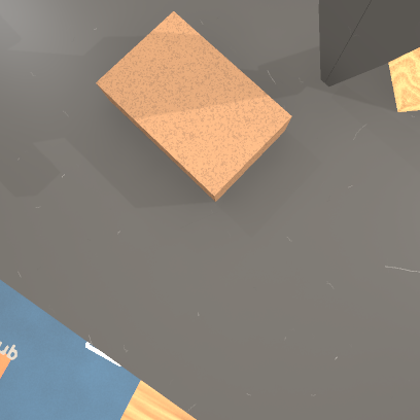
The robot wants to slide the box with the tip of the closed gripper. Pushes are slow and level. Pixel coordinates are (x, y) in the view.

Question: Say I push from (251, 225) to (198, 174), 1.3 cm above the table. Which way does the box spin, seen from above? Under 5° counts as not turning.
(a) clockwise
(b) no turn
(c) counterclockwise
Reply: a
